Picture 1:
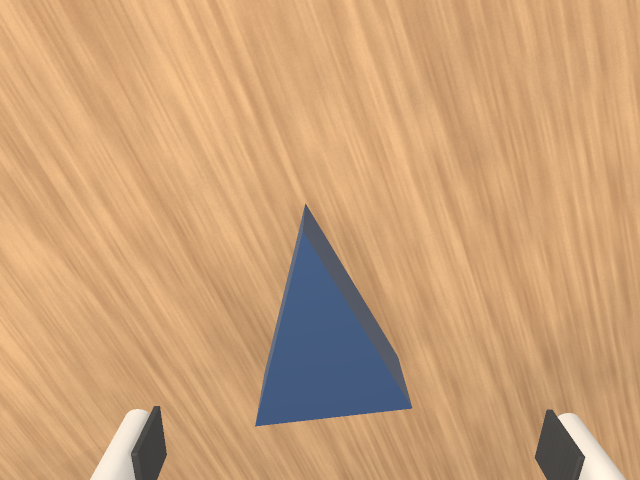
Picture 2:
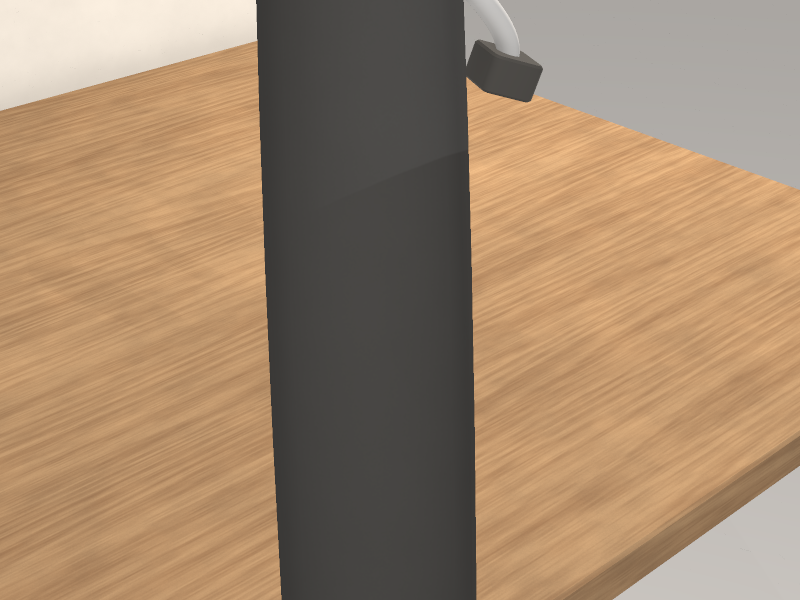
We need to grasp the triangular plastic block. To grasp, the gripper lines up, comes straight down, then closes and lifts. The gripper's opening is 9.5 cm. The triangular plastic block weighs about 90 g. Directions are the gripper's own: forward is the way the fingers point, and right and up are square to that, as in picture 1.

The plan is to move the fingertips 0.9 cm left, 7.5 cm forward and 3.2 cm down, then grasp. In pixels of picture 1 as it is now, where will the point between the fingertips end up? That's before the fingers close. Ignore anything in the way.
(316, 357)

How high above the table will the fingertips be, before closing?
2.0 cm

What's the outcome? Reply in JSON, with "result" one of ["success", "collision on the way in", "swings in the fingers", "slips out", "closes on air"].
{"result": "success"}
